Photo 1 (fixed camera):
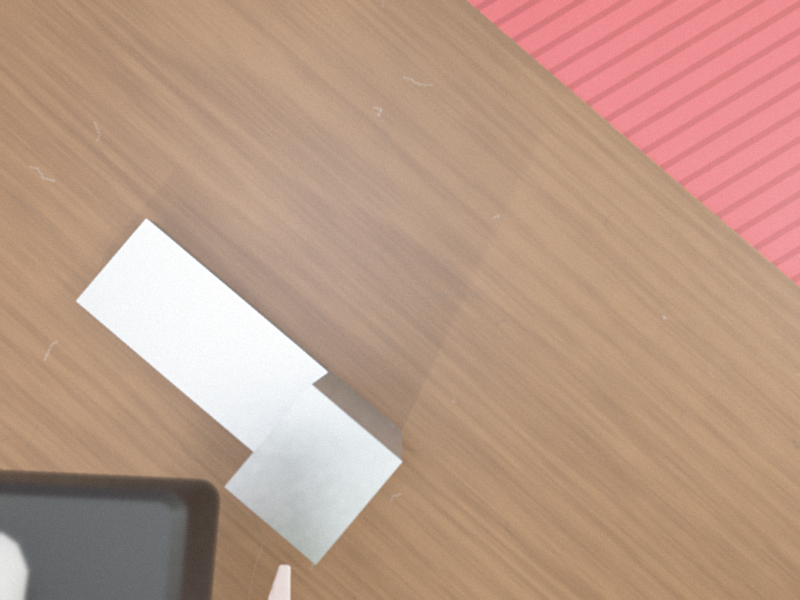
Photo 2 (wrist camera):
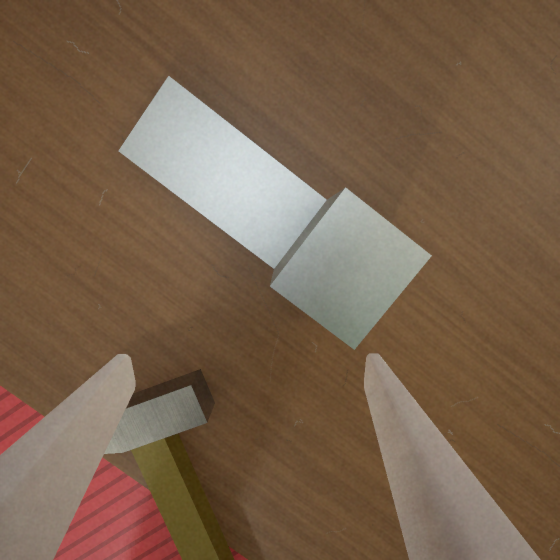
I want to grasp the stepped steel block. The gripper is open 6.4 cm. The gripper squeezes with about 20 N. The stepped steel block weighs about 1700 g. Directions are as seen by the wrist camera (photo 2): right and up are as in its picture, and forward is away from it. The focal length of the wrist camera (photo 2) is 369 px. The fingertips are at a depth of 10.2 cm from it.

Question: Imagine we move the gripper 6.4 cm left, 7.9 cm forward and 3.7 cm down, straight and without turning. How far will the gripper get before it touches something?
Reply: All the way

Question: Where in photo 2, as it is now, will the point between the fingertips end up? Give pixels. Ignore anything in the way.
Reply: (131, 406)
